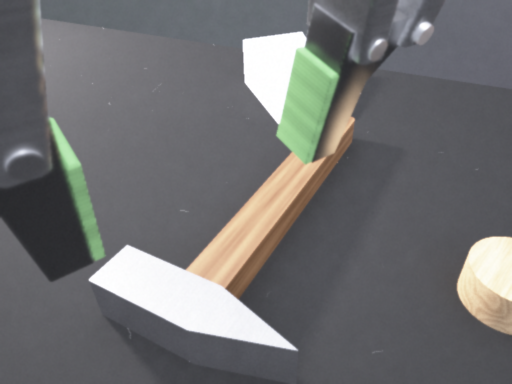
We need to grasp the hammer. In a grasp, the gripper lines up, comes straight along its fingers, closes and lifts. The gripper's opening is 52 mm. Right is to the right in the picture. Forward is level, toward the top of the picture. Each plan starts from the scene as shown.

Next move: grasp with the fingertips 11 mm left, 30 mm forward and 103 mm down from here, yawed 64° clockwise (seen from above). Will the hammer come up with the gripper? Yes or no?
No

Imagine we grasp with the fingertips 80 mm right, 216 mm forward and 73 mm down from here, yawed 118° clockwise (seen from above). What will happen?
The fingers miss it, and close on air.

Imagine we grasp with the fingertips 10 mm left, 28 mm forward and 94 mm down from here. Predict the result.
It's held firmly, and lifts cleanly.
